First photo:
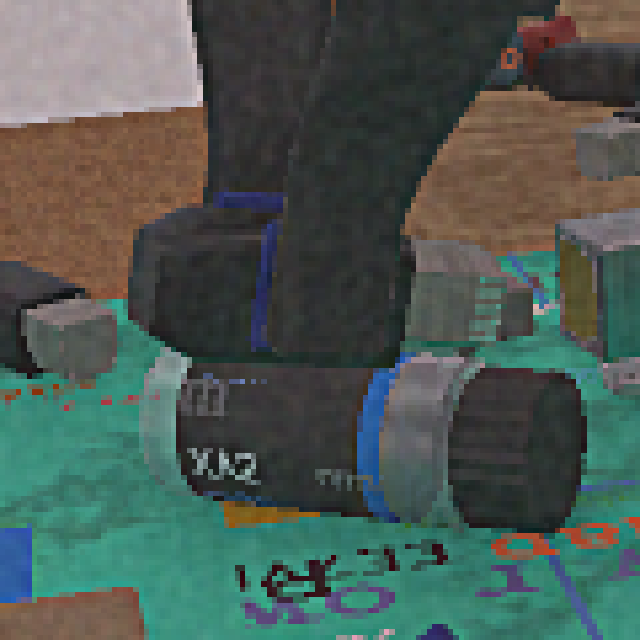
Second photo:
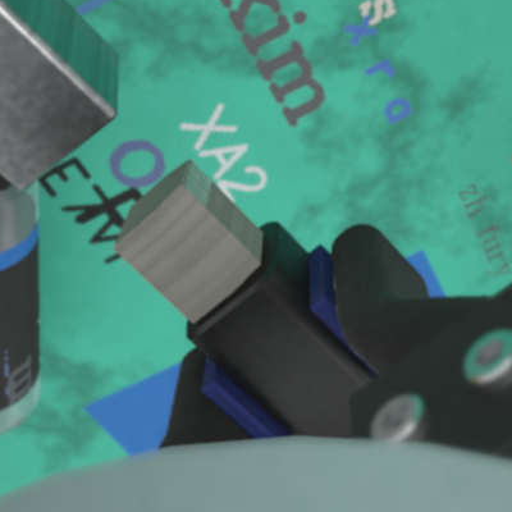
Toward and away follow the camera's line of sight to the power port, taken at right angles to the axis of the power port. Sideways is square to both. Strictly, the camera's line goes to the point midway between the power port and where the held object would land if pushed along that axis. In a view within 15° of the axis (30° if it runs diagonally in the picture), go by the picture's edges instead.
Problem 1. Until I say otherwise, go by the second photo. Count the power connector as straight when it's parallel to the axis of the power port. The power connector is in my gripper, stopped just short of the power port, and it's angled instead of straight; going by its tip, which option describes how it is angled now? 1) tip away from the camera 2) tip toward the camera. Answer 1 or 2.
1
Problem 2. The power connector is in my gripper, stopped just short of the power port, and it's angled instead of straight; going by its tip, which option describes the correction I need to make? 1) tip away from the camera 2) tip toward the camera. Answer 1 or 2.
2
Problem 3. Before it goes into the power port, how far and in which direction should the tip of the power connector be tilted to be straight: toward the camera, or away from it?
14° toward the camera
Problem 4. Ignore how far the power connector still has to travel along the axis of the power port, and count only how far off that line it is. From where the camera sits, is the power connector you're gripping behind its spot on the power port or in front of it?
In front
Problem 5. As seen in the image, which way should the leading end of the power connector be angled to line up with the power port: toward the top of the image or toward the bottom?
bottom
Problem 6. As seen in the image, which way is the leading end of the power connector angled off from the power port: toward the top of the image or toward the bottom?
top
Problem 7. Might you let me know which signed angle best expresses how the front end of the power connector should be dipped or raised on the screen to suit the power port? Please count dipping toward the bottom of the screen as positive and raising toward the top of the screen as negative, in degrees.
+2°
